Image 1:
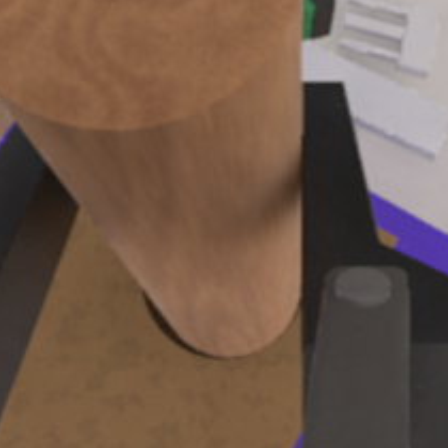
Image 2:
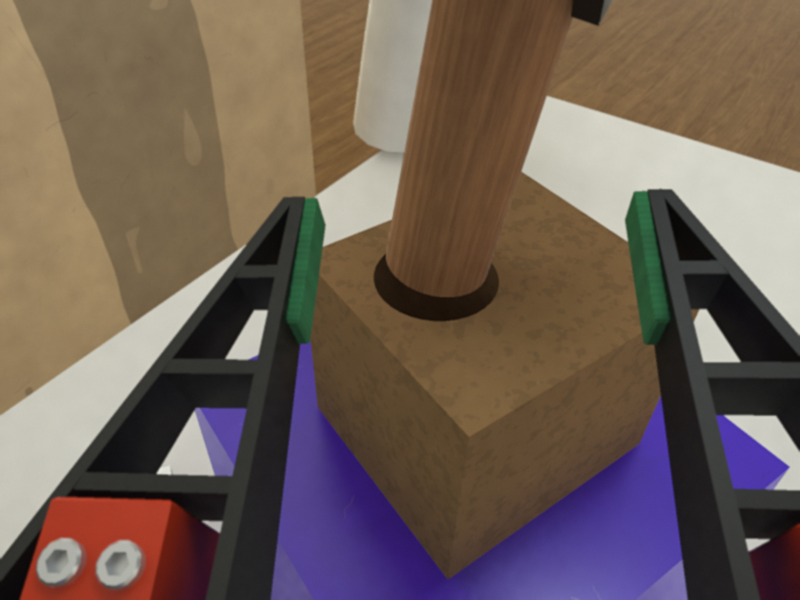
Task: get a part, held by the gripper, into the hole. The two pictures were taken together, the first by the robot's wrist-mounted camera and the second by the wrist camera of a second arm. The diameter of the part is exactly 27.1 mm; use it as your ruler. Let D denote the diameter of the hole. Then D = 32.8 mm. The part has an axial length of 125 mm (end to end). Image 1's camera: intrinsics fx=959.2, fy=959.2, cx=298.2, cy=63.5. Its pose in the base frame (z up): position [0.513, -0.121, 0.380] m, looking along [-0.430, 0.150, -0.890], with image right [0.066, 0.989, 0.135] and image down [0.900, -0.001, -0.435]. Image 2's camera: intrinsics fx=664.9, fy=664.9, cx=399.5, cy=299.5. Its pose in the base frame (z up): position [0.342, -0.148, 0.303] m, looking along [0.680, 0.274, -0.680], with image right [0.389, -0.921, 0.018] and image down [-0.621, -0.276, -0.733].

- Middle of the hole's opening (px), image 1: (224, 274)
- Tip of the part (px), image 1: (231, 285)
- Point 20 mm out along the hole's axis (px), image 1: (231, 248)
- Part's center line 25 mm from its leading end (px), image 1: (221, 256)
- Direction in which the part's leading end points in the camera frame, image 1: [0.00, 0.41, 0.91]
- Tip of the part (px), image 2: (436, 260)
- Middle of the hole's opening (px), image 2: (436, 277)
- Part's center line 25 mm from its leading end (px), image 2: (457, 181)
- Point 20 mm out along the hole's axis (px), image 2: (440, 214)
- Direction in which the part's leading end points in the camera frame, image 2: [-0.15, 0.70, 0.69]
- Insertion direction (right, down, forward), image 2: [-0.02, 0.73, 0.68]
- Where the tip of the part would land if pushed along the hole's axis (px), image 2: (436, 269)
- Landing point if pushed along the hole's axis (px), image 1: (229, 289)
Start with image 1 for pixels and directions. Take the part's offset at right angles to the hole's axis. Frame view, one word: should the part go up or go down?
up
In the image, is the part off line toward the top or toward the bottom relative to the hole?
Toward the bottom
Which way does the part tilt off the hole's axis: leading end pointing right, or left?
Right
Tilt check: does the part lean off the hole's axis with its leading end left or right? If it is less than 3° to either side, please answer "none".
Right
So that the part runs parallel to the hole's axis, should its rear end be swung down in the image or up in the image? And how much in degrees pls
Up, 2°
